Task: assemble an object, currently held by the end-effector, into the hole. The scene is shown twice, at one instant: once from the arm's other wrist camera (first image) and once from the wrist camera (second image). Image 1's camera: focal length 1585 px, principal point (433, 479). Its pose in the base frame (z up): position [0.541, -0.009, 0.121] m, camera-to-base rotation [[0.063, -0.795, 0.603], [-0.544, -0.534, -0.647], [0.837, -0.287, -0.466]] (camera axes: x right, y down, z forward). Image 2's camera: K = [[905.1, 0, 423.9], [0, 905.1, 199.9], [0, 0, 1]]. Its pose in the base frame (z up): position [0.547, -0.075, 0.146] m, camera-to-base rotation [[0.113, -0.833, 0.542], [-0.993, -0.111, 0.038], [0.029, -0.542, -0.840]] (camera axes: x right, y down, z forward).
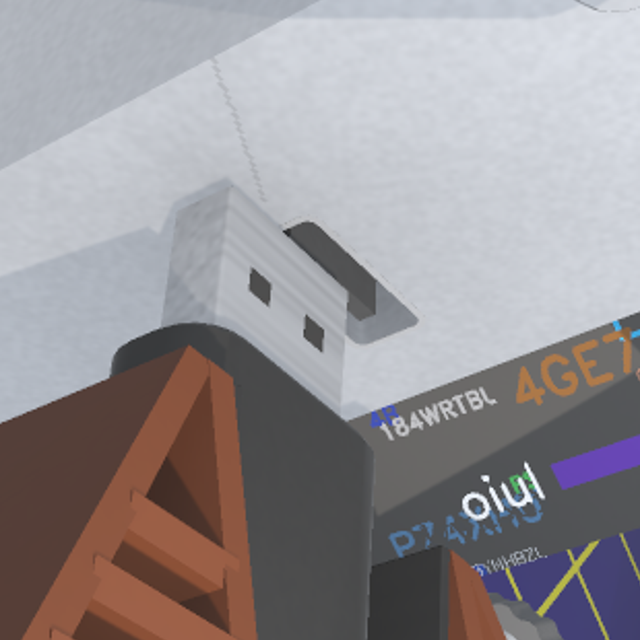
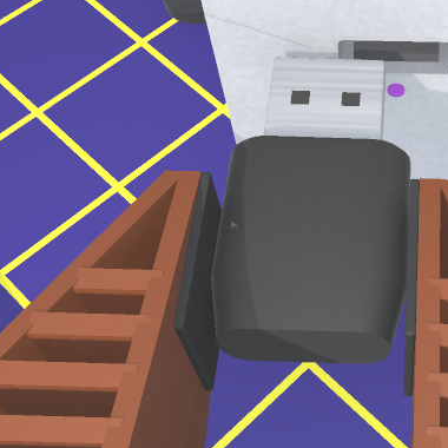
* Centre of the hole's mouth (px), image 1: (336, 285)
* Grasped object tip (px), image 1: (265, 251)
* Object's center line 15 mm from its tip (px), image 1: (245, 450)
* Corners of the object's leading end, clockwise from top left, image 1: (174, 209), (232, 182), (350, 290), (294, 313)
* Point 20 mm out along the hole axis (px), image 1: (325, 547)
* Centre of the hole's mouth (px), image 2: (396, 57)
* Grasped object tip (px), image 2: (331, 70)
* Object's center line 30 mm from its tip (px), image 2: (306, 320)
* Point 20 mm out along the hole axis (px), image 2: (392, 209)
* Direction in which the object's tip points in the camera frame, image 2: [0.02, -0.84, 0.54]
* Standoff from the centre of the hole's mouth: 1.9 mm
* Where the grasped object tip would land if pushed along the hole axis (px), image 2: (331, 57)
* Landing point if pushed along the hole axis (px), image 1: (267, 227)

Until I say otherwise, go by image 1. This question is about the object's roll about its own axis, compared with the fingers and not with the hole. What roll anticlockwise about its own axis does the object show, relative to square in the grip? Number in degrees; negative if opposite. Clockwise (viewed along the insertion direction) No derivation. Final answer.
0

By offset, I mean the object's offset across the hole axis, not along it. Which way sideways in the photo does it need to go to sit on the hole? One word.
right

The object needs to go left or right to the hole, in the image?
Right

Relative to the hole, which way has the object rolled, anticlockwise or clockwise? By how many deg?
0°

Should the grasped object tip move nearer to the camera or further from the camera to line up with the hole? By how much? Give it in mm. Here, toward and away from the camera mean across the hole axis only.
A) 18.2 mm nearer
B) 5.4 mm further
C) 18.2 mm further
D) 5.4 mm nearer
B

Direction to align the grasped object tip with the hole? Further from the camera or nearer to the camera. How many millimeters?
Further, 5.4 mm

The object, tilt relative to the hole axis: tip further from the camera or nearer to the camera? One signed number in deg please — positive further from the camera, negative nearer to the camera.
0

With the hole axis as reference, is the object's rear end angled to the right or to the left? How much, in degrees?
Left, 1°

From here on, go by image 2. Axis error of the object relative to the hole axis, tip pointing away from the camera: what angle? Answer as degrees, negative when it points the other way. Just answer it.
-1
